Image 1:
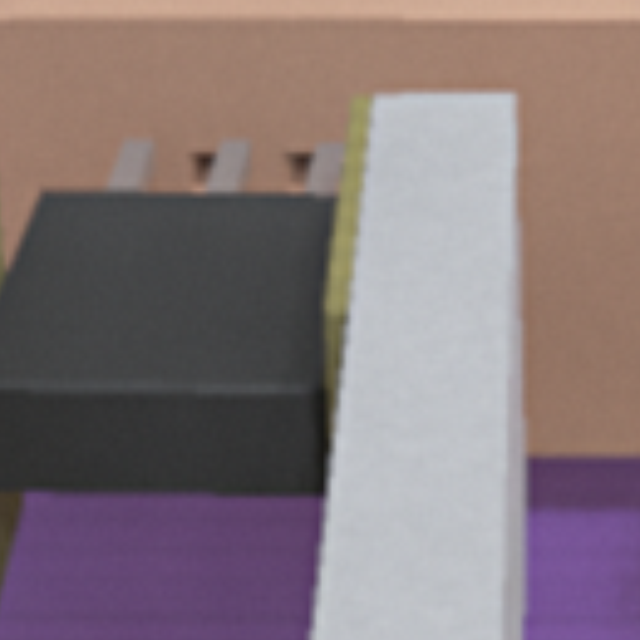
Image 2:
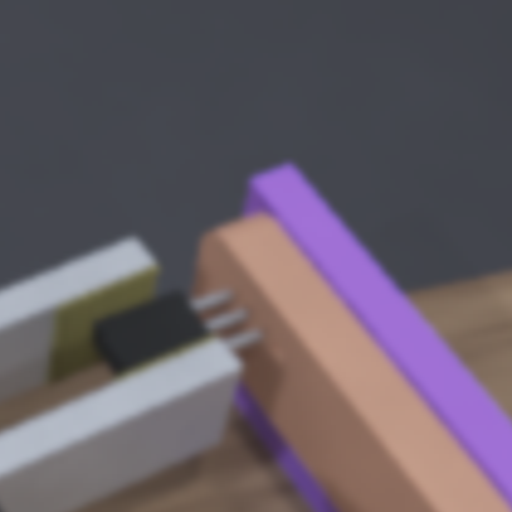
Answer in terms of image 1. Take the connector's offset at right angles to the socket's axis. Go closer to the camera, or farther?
Farther.
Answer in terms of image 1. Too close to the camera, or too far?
Too close.
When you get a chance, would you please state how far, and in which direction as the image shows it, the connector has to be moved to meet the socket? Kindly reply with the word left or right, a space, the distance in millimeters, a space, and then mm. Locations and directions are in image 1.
right 4 mm
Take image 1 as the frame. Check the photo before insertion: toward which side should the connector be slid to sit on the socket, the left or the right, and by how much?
The right, 4 mm
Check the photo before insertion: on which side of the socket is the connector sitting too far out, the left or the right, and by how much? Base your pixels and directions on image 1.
The left, 4 mm
